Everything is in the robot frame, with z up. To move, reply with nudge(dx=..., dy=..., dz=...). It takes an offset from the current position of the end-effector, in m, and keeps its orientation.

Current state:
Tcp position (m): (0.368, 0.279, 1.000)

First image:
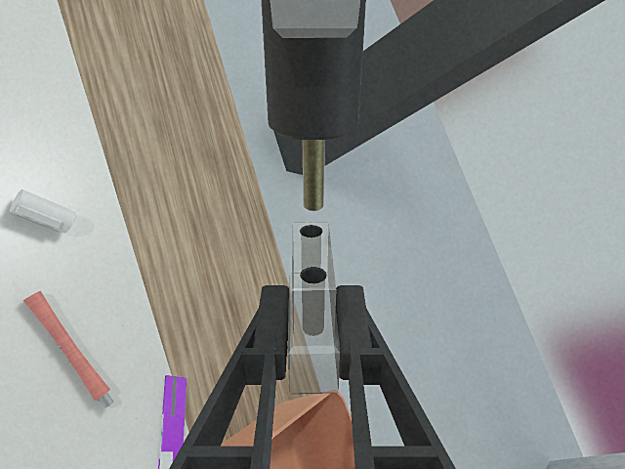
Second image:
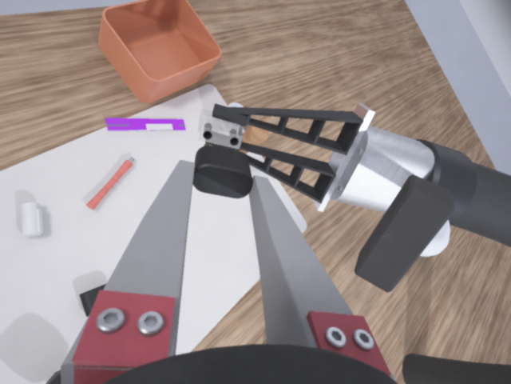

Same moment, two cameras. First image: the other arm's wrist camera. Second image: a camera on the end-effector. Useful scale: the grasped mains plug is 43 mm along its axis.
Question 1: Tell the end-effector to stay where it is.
nudge(dx=0.000, dy=0.000, dz=0.000)
